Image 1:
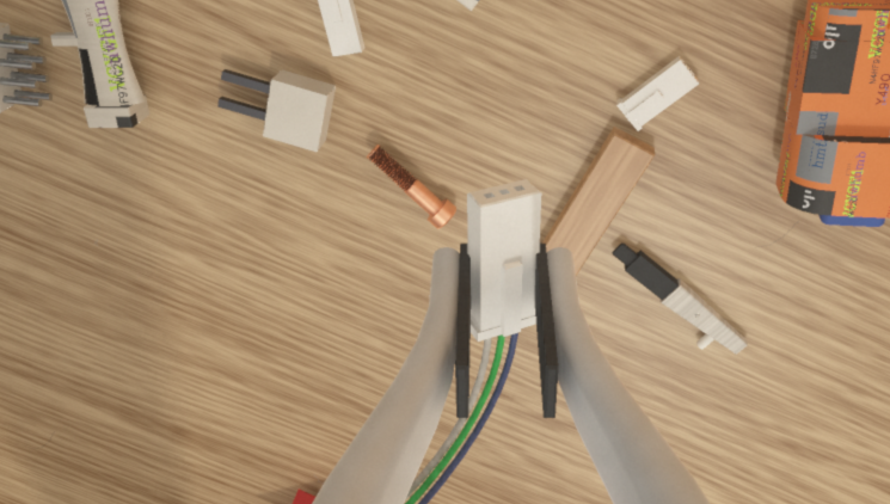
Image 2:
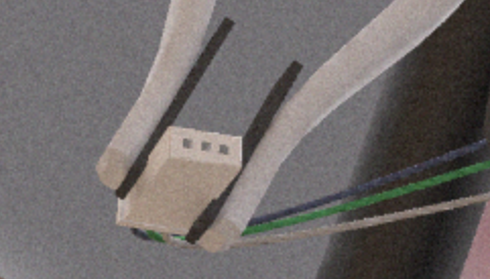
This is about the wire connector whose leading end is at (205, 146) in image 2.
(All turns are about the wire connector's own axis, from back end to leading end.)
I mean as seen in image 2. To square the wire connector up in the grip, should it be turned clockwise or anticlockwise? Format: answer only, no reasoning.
Clockwise
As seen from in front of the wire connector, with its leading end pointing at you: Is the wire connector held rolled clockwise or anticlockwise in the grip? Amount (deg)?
26° anticlockwise
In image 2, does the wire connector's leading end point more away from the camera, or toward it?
Toward
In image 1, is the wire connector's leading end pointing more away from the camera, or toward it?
Toward
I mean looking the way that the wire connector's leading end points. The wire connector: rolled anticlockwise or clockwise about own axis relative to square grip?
Clockwise
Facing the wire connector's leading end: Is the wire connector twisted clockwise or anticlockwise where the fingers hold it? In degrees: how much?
26° anticlockwise
